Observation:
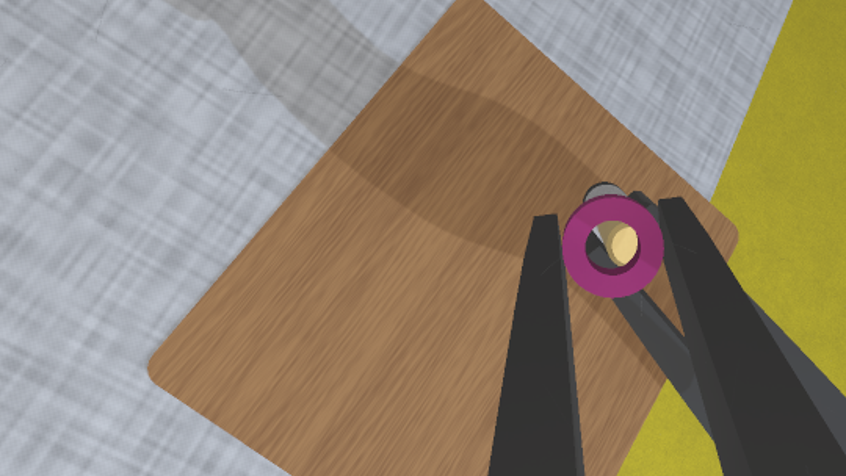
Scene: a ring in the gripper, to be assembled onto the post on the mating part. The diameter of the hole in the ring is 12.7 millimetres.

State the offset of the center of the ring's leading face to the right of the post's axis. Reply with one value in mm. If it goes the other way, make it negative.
-5
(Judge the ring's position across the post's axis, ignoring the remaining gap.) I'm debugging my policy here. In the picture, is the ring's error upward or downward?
Upward
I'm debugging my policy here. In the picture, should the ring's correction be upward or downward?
Downward
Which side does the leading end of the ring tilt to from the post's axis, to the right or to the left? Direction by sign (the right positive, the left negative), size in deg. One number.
1
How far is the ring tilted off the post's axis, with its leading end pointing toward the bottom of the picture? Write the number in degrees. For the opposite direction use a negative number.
0
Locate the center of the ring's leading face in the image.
(610, 242)
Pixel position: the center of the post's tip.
(631, 246)
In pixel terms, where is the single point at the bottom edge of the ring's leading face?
(610, 289)
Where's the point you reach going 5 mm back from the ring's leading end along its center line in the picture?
(612, 245)
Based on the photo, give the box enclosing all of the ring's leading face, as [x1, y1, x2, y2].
[562, 194, 659, 289]
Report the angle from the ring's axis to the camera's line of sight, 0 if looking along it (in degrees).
10°
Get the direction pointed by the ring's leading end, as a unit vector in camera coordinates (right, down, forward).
[0.03, -0.10, 0.99]
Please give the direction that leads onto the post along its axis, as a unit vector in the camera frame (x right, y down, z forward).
[0.01, -0.09, 1.00]
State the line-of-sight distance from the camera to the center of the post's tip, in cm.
19.3 cm
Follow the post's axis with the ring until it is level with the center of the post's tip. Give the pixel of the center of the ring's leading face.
(609, 240)
